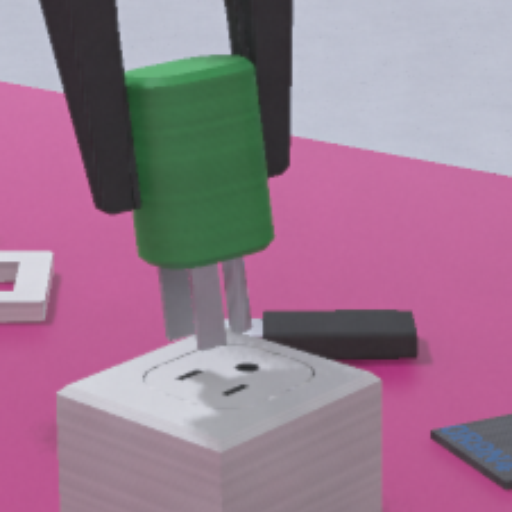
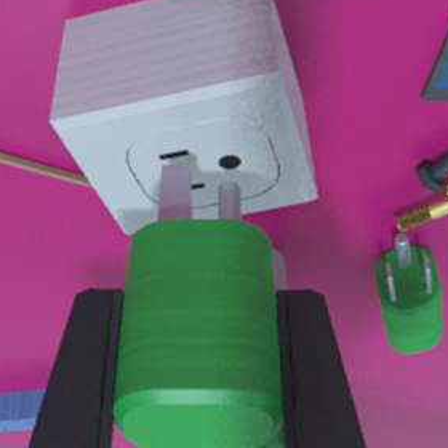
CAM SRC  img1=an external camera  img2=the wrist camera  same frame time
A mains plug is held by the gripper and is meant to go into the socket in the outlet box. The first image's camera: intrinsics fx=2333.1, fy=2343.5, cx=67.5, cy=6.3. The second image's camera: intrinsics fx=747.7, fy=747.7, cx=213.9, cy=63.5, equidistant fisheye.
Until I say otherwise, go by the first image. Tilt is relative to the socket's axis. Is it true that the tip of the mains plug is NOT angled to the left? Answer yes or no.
yes
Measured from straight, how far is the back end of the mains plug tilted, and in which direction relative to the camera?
5.8°, away from the camera
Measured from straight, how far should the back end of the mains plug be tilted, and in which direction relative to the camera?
5.8°, toward the camera
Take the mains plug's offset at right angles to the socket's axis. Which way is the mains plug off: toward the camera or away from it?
Away from the camera, 2.0 mm.
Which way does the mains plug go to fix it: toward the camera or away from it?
Toward the camera, 2.0 mm.
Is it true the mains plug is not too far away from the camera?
No
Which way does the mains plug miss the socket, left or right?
left
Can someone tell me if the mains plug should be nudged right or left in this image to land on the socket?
It should be nudged right.
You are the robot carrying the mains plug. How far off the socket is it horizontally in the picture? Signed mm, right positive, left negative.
-2.1 mm
